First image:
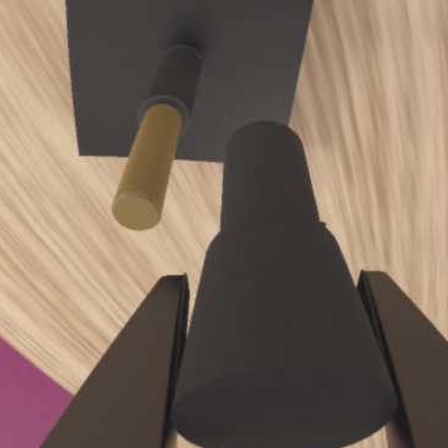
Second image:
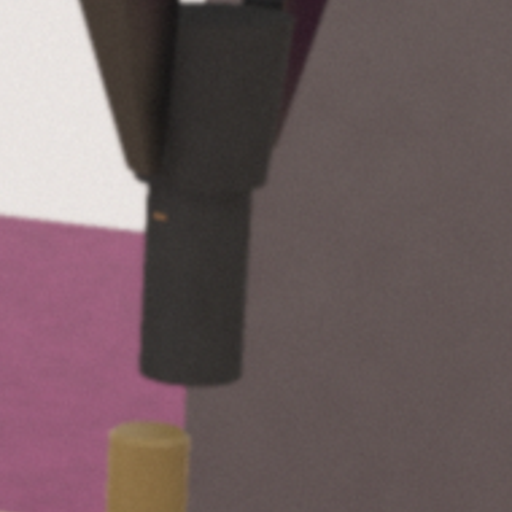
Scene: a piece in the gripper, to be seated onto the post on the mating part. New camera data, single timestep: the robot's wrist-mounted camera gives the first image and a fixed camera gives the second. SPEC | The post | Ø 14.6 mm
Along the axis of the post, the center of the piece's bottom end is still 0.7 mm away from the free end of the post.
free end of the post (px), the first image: [135, 214]
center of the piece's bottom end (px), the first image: [264, 155]
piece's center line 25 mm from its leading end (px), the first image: [269, 219]
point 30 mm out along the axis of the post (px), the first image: [115, 296]
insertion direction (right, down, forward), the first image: [-0.03, -0.76, 0.65]
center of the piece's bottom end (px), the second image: [190, 374]
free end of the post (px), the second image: [149, 430]
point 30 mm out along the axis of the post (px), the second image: [157, 267]
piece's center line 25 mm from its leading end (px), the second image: [196, 245]
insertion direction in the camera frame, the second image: [-0.04, 0.95, 0.32]
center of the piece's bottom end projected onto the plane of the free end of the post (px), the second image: [189, 377]
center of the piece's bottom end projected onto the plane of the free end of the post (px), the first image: [264, 153]

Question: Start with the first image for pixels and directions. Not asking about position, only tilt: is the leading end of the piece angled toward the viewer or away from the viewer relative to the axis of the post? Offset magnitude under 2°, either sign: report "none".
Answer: none

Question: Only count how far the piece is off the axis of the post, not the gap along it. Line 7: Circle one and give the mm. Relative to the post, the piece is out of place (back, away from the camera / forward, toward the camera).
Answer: Forward, toward the camera, 24 mm

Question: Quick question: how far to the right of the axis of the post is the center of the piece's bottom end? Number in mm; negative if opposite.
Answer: +31

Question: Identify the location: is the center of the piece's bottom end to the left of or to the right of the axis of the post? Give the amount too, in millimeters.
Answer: 31 mm right

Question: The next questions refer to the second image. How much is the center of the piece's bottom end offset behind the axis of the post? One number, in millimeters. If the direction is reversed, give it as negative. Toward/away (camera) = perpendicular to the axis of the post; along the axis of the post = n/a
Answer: +39

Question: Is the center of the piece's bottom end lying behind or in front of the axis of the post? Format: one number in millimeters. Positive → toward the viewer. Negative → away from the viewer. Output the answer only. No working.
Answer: -39
